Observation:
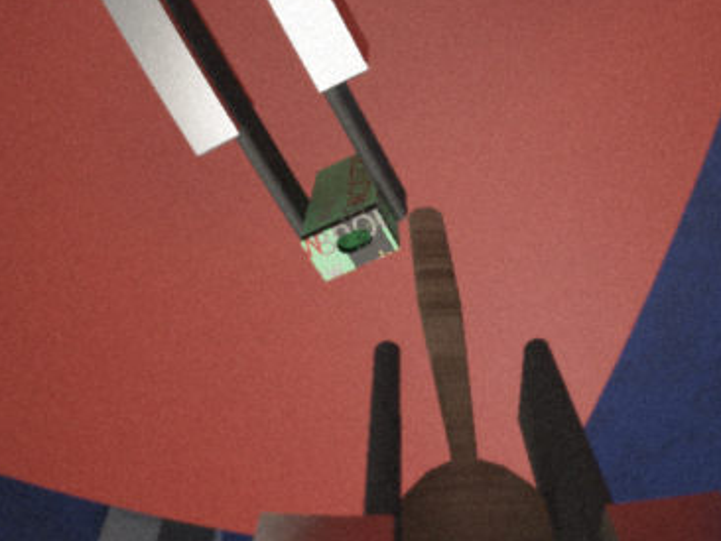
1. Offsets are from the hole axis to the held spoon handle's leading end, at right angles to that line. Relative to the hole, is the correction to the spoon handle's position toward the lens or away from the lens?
Away from the lens
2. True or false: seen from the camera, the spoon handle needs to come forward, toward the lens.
False
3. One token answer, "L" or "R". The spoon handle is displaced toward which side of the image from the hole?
R
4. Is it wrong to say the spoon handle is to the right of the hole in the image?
No
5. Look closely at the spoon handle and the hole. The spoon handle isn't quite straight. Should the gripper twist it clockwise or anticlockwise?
anticlockwise
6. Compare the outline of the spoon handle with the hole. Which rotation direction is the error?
Clockwise
